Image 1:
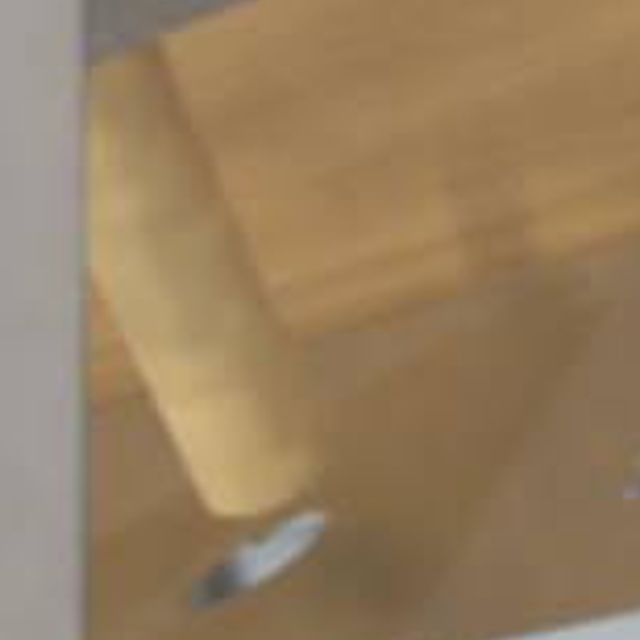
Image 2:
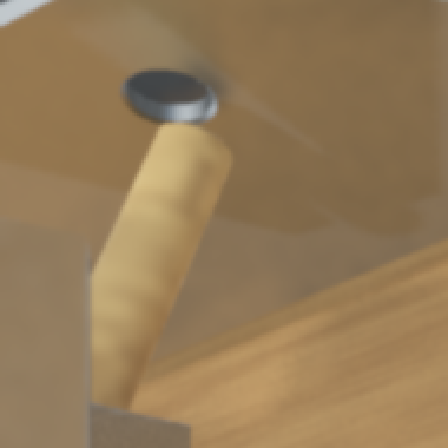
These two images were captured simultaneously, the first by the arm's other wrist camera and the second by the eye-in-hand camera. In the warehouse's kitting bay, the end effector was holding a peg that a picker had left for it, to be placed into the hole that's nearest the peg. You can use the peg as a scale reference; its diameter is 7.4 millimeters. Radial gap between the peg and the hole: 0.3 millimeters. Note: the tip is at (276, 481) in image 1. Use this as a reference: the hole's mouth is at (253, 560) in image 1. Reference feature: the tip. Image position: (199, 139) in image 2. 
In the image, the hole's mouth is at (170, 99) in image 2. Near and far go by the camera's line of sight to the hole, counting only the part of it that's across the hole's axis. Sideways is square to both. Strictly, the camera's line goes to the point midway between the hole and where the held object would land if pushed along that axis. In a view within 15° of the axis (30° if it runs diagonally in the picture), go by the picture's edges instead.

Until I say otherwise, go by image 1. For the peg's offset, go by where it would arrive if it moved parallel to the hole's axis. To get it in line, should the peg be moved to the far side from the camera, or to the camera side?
To the camera side, 2 mm.
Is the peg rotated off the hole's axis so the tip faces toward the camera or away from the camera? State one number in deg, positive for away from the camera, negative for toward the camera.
20.9
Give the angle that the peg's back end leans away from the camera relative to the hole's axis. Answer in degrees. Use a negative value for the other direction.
-20.9
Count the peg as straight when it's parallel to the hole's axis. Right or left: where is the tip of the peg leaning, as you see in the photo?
left
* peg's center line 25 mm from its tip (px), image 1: (123, 147)
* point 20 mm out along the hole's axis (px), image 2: (177, 257)
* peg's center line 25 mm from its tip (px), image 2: (112, 338)
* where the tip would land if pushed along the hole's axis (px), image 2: (198, 117)
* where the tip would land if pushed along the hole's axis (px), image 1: (299, 522)
